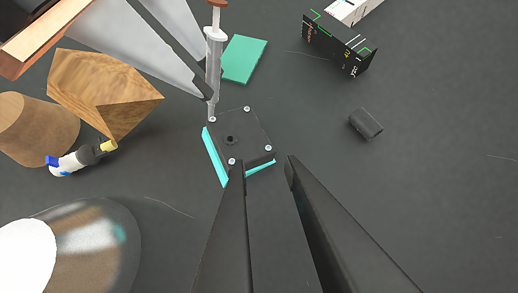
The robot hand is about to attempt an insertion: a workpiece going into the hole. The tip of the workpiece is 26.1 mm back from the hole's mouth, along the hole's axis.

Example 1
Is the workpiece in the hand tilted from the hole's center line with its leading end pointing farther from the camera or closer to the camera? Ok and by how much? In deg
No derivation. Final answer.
16.7° closer

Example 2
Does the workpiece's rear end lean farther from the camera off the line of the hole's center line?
yes

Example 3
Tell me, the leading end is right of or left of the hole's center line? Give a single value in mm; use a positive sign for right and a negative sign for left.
-14.8

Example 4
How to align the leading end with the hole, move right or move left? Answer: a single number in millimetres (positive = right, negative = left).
14.8

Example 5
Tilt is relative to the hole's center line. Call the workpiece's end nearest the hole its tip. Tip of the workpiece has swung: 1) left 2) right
1

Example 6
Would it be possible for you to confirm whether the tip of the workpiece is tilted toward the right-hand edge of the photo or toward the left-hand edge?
It is tilted toward the left-hand edge.

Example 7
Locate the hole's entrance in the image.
[230, 138]

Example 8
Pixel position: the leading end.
[210, 120]

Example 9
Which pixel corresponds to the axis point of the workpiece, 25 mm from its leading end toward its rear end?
[212, 90]

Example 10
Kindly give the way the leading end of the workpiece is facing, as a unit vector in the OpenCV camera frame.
[-0.19, 0.71, 0.67]

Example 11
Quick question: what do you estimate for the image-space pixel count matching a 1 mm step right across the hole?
1.2

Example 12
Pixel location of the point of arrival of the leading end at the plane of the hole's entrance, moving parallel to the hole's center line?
[212, 138]
